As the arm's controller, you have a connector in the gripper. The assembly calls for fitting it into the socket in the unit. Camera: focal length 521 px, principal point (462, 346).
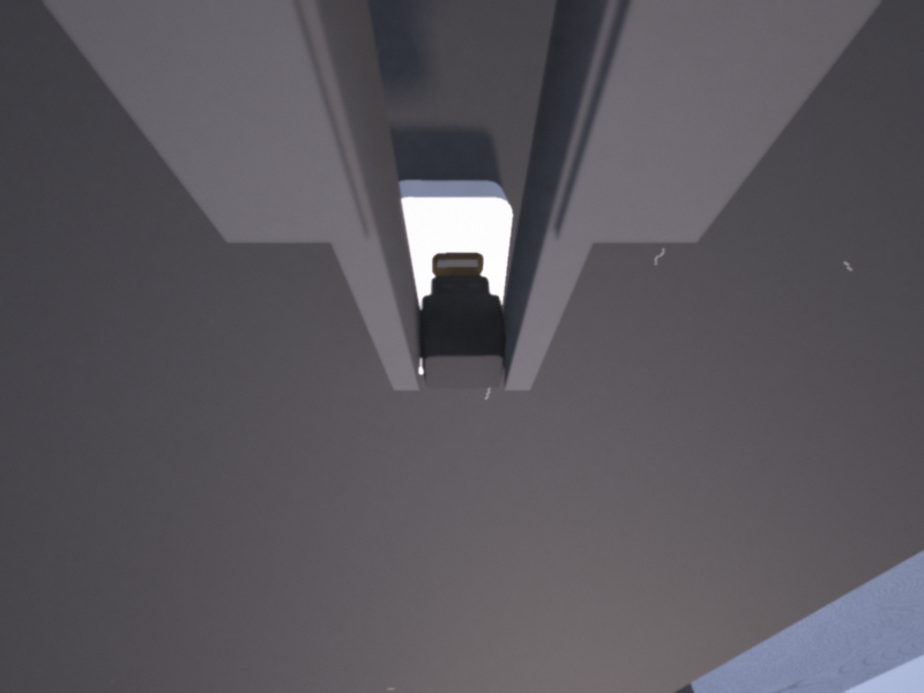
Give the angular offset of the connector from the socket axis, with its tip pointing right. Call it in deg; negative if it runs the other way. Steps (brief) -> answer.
Tip at (459, 286)
30 mm back along its center line: (463, 371)
If it were straight, that would be at (476, 359)
The difference has a component of 15.0 px left
At about 4.62 px/mm, that's 15.0 / 4.62 = 3.2 mm
Its tail end leans asin(3.2 / 30) = 6° that way, so its tip points right
So: 6
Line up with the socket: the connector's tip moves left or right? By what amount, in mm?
right, 0.9 mm
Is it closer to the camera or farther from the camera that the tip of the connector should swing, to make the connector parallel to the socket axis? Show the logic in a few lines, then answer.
Tip at (459, 286)
30 mm back along its center line: (463, 371)
If it were straight, that would be at (476, 359)
The difference has a component of 9.6 px farther from the camera
At about 3.5 px/mm, that's 9.6 / 3.5 = 2.7 mm
Its tail end leans asin(2.7 / 30) = 5° that way, so its tip points closer to the camera
So: farther
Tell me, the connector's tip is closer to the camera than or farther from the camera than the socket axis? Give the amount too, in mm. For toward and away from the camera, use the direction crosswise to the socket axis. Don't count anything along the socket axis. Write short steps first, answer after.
Tip at (459, 286), socket at (457, 264)
Gap along the axis ≈ 22.8 mm
Pushed straight in, it lands at (450, 246)
Its miss has a component of 19.8 px closer to the camera
Scale that way ≈ 2.99 px/mm
Offset = 19.8 / 2.99 = 6.6 mm
So: closer, 6.6 mm
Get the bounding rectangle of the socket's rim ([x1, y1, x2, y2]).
[430, 251, 485, 277]
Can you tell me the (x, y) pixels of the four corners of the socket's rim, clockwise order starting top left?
(431, 252), (485, 251), (483, 276), (430, 277)
